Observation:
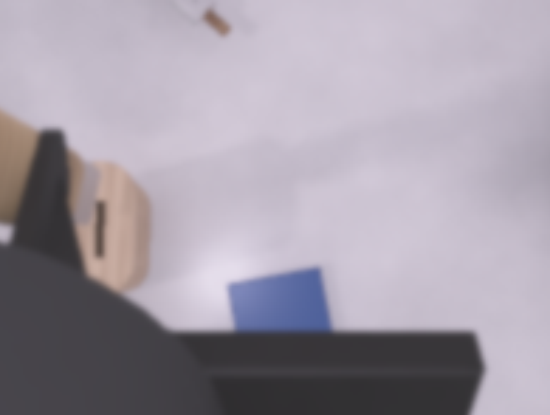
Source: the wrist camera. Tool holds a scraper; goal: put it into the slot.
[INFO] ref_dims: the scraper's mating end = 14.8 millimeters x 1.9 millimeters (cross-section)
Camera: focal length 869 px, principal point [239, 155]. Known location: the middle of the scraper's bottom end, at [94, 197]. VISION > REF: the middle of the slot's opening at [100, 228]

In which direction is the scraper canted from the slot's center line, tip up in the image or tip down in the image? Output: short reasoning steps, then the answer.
Tip at [94, 197]
50 mm back along its center line: [59, 187]
If it were straight, that would be at [59, 177]
The difference has a component of 10.7 px down in the image
At about 4.82 px/mm, that's 10.7 / 4.82 = 2.2 mm
Its rear end leans asin(2.2 / 50) = 3° that way, so its tip points up in the image
Final answer: Up

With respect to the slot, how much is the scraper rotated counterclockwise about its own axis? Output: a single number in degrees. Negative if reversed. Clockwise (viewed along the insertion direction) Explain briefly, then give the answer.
Across its tip, its midline runs from [89, 220] to [100, 173]
Matched to the slot, that would run from [94, 221] to [95, 173]
So it's rolled about 12° clockwise
Final answer: -12

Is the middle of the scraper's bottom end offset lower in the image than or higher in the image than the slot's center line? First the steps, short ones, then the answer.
Tip at [94, 197], slot at [100, 228]
Gap along the axis ≈ 7.7 mm
Pushed straight in, it lands at [99, 199]
Its miss has a component of 29.1 px up in the image
Scale that way ≈ 3.68 px/mm
Offset = 29.1 / 3.68 = 7.9 mm
Final answer: Higher

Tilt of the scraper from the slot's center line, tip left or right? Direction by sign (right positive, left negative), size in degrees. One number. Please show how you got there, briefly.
Tip at [94, 197]
50 mm back along its center line: [59, 187]
If it were straight, that would be at [59, 177]
The difference has a component of 0.7 px right
At about 4.85 px/mm, that's 0.7 / 4.85 = 0.1 mm
Its rear end leans asin(0.1 / 50) = 0° that way
Final answer: 0

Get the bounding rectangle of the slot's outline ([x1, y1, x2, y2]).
[94, 200, 105, 257]

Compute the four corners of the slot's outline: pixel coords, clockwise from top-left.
[95, 200], [105, 200], [104, 257], [94, 257]

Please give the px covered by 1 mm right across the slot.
3.7
